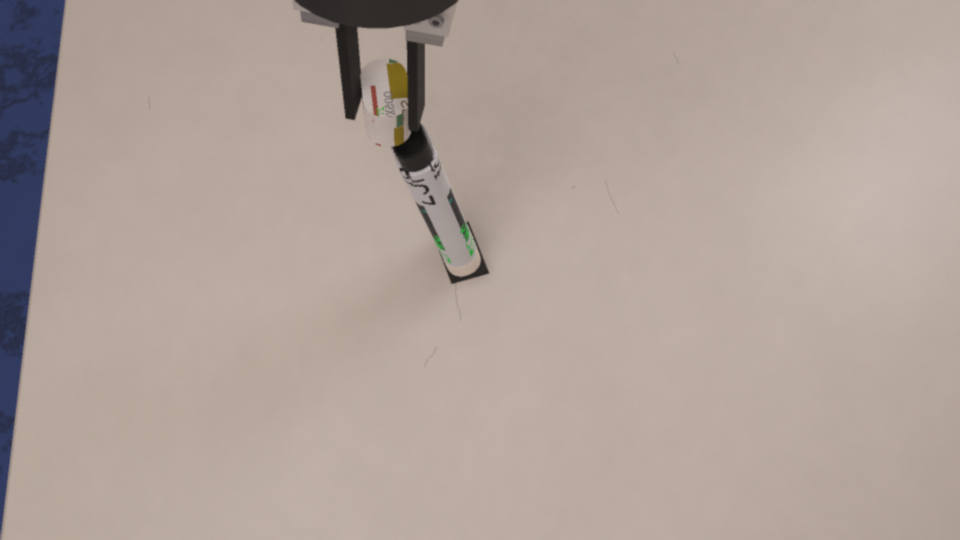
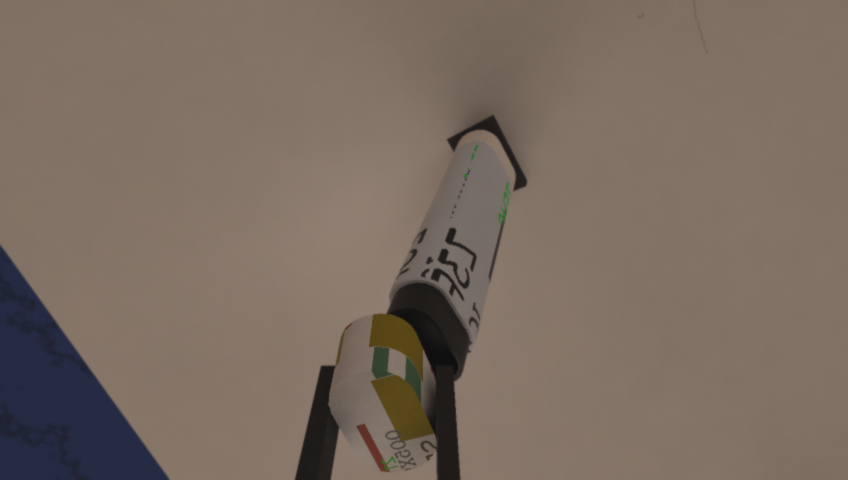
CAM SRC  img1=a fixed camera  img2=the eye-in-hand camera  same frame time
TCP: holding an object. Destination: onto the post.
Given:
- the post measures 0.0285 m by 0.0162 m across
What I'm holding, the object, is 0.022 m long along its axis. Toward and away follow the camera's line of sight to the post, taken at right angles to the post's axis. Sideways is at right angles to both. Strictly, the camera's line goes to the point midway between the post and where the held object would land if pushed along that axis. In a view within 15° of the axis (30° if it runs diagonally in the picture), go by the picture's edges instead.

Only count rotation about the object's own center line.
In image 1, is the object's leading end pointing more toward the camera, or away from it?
away
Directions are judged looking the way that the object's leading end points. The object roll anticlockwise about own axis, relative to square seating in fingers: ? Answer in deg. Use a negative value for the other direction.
19
